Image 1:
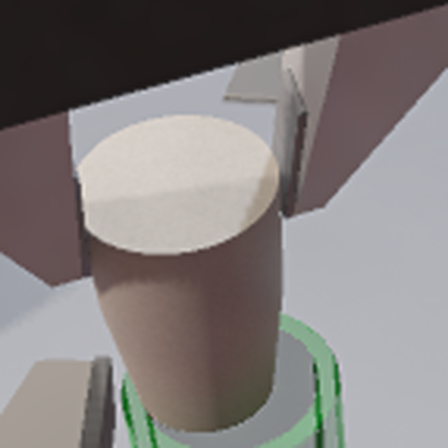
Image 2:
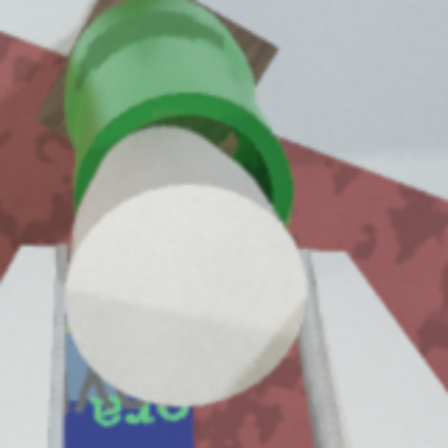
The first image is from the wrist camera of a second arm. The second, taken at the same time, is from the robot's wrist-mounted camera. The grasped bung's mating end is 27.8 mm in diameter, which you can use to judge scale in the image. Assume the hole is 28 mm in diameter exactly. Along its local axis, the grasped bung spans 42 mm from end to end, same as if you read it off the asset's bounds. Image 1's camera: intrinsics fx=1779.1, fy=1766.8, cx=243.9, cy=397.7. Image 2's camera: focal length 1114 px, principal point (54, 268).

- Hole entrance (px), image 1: (229, 383)
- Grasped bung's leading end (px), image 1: (206, 381)
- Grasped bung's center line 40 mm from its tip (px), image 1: (175, 191)
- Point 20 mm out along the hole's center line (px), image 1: (216, 294)
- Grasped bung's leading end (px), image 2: (162, 193)
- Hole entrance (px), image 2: (183, 201)
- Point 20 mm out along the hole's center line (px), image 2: (195, 246)
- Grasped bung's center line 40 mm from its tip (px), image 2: (184, 294)
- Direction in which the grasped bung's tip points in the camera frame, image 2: [0.02, -0.37, 0.93]
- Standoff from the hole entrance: 0.6 mm
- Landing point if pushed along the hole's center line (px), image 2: (162, 192)
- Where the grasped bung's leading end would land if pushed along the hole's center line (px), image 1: (206, 384)
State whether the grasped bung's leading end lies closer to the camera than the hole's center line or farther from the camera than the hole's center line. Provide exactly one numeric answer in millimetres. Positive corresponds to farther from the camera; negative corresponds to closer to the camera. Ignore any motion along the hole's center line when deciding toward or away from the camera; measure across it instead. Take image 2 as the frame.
-2.2
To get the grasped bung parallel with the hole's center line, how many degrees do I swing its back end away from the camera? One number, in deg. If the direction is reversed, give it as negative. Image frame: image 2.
0
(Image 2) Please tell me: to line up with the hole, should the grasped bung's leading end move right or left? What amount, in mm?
Right, 3.0 mm
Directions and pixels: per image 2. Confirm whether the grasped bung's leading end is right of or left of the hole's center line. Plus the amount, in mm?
Left, 3.0 mm
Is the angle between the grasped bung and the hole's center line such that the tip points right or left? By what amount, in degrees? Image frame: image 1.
0°
